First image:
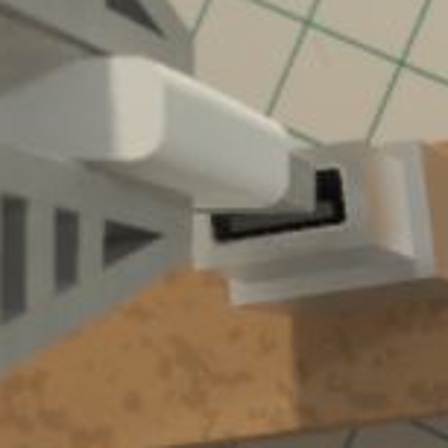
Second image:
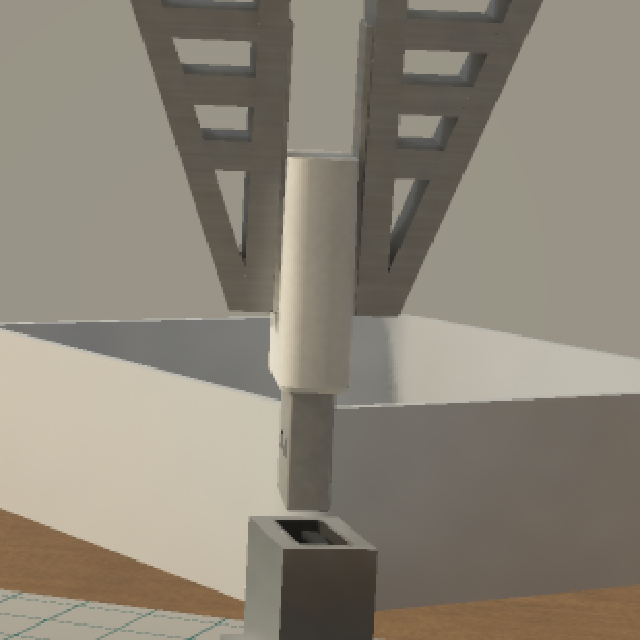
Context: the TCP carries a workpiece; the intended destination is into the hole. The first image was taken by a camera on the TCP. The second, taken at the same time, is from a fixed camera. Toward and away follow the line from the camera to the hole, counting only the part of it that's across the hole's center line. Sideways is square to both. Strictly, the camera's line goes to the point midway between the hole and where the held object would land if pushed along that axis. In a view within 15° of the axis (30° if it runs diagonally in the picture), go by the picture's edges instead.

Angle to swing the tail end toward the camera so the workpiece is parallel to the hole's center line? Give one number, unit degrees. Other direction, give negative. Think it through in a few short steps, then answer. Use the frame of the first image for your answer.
Tip at [250, 188]
30 mm back along its center line: [85, 123]
If it were straight, that would be at [88, 126]
The difference has a component of 4.3 px away from the camera
At about 13.43 px/mm, that's 4.3 / 13.43 = 0.3 mm
Its tail end leans asin(0.3 / 30) = 1° that way, so its tip points toward the camera
Answer: 1
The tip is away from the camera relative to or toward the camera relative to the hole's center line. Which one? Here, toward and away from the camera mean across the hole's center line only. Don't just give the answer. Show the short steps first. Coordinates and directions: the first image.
The first image: tip at [250, 188], hole at [276, 205]
The second image: tip at [303, 500], hole at [311, 532]
Let g be the gap along the axis, d the offset away from the first image's camera, and s the offset downward in the first image
s ≈ -0.6 mm
In the first image it looks 2.6 mm out along the axis: 0.37 g + 0.93 d + 0.01 s = 2.6
In the second image it looks 3.2 mm out along the axis: 0.98 g - 0.18 d - 0.05 s = 3.2
Solving: g = 3.5 mm, d = 1.4 mm
Answer: Away
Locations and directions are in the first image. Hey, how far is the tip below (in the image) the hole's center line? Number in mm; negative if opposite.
-0.6
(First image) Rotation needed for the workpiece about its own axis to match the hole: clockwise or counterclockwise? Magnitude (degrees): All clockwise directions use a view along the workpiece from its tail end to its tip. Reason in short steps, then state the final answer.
Across its tip, its midline runs from [250, 213] to [250, 162]
Matched to the hole, that would run from [253, 213] to [247, 163]
So it's rolled about 8° clockwise
Answer: Counterclockwise, 8 degrees
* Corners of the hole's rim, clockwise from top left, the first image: [206, 187], [340, 166], [347, 223], [213, 244]
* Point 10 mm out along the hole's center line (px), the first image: [233, 189]
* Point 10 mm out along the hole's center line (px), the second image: [316, 434]
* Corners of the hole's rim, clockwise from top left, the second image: [273, 520], [322, 520], [350, 545], [299, 544]
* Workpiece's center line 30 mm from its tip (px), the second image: [315, 203]
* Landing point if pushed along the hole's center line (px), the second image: [301, 534]
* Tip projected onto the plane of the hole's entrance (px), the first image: [265, 193]
